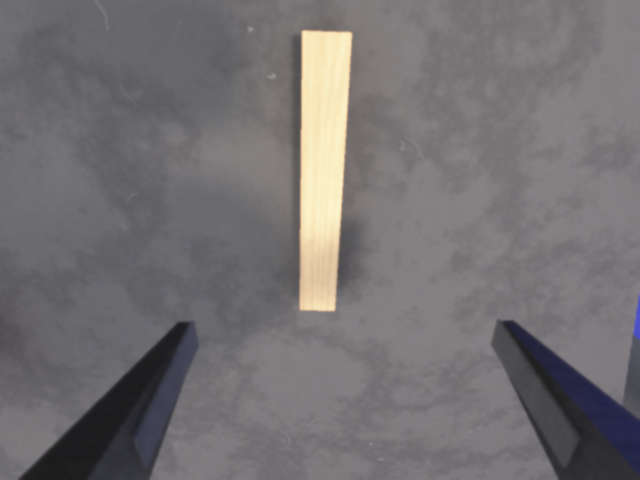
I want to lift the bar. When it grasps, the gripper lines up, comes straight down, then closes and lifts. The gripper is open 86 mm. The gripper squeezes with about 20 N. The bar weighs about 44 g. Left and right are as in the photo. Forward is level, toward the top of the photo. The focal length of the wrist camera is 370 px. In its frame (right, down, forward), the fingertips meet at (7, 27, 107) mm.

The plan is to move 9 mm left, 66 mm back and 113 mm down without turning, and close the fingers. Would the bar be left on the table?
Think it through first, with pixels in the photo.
Open fingertips: (251, 297) and (384, 296)
Their height above the table: 11 mm
Way in: clear.
The fingers overlap it by 12 mm from their tips.
Width at the pads: 21 mm
Once gripped, the pads press on it head-on.
Weight: about 44 g
Center of mass: (321, 187), 73 mm horizontally from the middle of where it's gripped
The pads can hold that.
Answer: No

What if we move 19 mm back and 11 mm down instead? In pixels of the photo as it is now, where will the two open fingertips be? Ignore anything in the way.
(214, 355) and (468, 354)

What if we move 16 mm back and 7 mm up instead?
(197, 392) and (492, 391)

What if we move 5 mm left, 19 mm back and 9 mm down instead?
(199, 360) and (456, 359)

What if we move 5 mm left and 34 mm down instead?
(211, 271) and (441, 270)
